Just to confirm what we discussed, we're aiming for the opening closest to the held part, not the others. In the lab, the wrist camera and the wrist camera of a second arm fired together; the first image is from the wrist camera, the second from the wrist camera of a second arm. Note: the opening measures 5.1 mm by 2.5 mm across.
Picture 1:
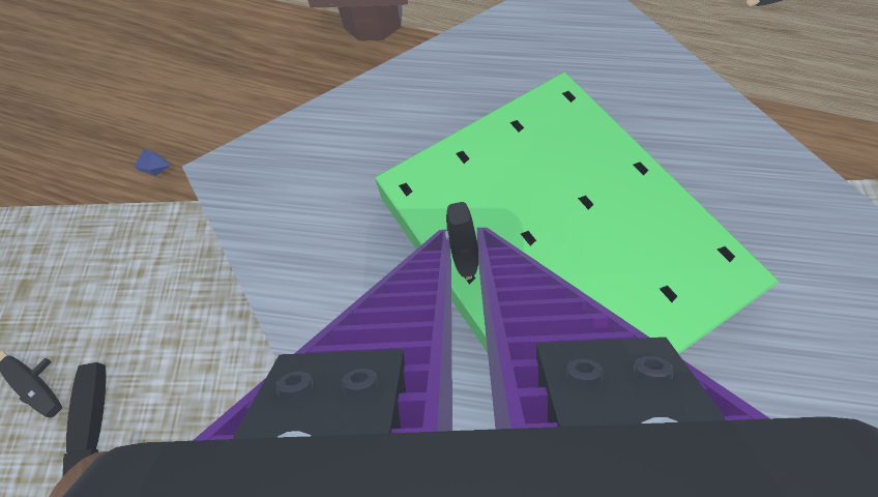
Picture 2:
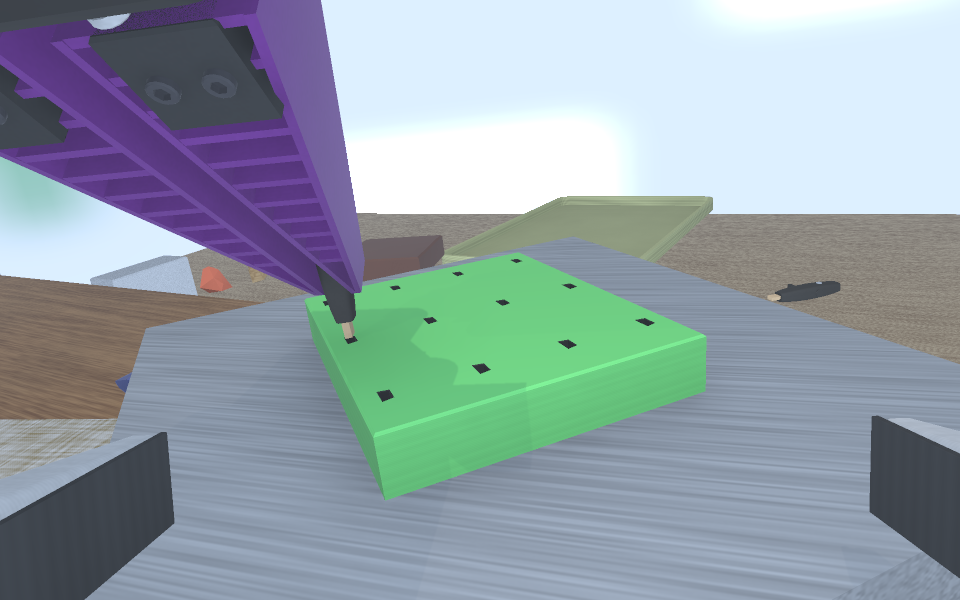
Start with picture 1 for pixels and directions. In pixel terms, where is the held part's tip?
[468, 273]
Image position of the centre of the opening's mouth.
[468, 275]
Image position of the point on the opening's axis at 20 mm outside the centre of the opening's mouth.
[467, 248]
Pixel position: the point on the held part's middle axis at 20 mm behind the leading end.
[464, 248]
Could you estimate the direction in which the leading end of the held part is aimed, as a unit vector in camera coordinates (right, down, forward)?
[0.11, 0.41, 0.90]
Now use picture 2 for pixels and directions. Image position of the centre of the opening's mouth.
[351, 339]
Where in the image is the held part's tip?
[350, 335]
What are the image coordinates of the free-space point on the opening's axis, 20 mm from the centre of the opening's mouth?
[338, 272]
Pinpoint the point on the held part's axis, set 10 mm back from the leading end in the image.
[342, 302]
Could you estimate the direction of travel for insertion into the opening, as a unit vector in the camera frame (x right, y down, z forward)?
[0.11, 0.94, 0.33]
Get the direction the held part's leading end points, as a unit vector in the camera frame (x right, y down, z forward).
[0.15, 0.93, 0.34]
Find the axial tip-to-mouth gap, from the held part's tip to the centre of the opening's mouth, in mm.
1.3
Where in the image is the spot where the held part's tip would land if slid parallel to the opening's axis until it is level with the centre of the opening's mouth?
[351, 339]
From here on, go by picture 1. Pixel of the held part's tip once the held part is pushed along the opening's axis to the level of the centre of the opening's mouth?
[468, 275]
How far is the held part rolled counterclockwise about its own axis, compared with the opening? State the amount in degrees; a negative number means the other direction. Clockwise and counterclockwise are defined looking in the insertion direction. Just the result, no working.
-23
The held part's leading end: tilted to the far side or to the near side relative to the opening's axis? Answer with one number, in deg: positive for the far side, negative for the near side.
1
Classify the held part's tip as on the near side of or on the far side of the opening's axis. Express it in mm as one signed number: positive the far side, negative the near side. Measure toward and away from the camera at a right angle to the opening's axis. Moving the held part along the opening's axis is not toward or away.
0.0
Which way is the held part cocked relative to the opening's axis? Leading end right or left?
Right
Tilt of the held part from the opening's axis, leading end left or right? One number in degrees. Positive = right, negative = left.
2
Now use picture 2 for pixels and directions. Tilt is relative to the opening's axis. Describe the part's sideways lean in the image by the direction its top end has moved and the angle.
Left, 3°
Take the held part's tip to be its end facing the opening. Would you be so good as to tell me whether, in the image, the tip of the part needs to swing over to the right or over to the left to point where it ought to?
It needs to swing 3° over to the left.
